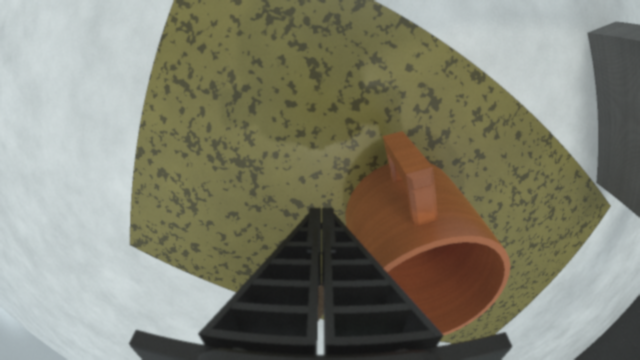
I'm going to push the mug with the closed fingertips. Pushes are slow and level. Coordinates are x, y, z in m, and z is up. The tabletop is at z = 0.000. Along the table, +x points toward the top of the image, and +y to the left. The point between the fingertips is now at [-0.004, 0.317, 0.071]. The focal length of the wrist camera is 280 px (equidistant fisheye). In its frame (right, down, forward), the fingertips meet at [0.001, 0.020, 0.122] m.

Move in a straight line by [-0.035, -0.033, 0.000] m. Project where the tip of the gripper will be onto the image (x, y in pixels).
[383, 278]

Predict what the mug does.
It slides, and turns counterclockwise by about 20° (seen from above).

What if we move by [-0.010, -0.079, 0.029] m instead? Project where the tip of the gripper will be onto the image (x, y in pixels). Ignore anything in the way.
[500, 275]

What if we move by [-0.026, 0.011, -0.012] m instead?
[300, 250]

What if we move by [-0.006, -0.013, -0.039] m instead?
[343, 192]

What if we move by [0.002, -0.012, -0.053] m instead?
[341, 169]
